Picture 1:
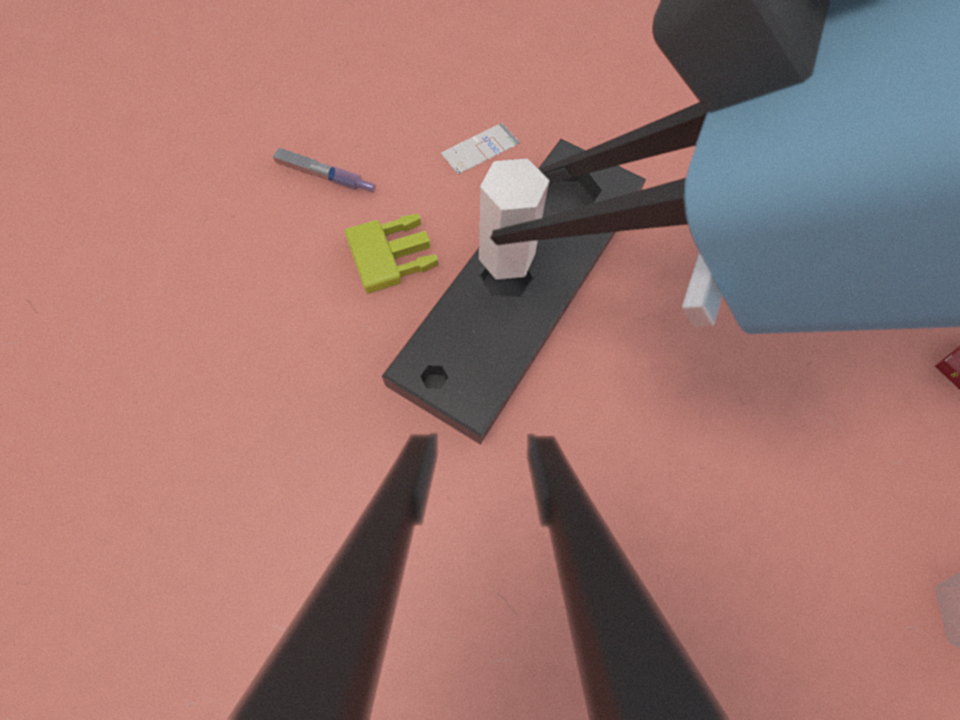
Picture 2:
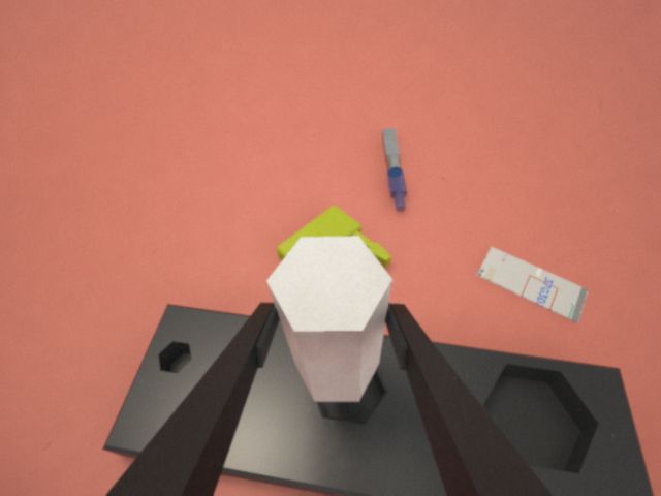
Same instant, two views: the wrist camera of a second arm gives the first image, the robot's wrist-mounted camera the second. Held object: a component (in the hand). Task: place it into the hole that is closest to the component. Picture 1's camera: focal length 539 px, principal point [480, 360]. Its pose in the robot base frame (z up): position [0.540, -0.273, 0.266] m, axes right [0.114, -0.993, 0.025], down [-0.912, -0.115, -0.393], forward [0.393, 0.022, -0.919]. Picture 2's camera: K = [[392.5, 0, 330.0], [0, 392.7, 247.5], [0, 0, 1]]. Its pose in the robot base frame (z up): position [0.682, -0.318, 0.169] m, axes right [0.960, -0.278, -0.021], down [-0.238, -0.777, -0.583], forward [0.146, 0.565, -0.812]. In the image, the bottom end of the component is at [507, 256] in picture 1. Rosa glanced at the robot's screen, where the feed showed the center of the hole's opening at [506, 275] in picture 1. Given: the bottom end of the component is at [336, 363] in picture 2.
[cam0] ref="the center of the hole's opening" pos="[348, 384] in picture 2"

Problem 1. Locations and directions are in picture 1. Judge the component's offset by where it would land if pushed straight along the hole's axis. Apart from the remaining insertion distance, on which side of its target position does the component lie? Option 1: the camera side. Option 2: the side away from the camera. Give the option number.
1
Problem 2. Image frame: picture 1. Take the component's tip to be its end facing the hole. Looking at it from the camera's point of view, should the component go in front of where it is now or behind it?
behind
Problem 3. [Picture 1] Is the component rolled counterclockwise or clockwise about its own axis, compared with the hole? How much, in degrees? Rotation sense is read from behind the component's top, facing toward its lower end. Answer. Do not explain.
counterclockwise, 9°
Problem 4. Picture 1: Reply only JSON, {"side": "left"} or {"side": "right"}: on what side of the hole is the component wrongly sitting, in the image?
{"side": "left"}
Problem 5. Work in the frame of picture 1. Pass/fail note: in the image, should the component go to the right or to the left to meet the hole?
To the right
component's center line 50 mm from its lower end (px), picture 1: [514, 190]
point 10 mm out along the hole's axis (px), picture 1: [508, 264]
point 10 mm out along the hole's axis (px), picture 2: [348, 375]
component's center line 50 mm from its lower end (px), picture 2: [329, 288]
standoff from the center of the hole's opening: 23.1 mm
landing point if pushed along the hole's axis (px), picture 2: [337, 384]
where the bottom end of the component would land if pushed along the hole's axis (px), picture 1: [504, 281]
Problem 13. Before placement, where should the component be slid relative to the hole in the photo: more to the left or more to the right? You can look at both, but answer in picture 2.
It should be slid more to the right.
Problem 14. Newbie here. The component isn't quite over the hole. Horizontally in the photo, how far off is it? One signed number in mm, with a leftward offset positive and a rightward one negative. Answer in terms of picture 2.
+4.1 mm
